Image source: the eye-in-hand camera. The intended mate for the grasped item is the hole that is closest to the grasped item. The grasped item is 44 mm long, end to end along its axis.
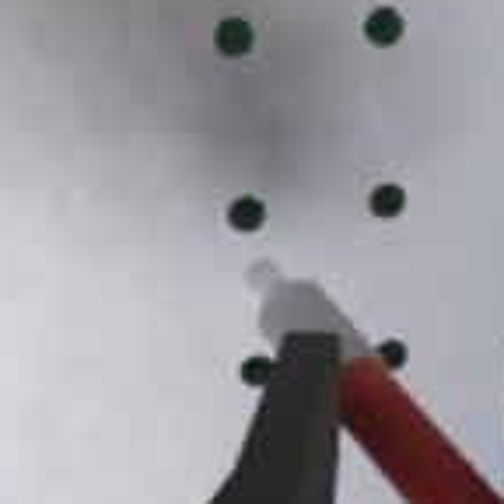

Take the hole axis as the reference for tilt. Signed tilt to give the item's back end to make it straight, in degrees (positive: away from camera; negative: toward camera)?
-13.3°
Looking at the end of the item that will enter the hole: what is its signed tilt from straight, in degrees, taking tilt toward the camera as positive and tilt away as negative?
13.3°
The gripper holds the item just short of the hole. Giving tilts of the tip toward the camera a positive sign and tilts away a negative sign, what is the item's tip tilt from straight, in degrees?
+13.3°
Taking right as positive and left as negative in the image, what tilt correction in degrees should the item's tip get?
15.4°
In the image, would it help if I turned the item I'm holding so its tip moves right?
Yes
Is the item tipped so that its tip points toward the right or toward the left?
Its tip points toward the left.
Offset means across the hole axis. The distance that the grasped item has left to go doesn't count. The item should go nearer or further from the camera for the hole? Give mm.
Nearer, 1.9 mm.
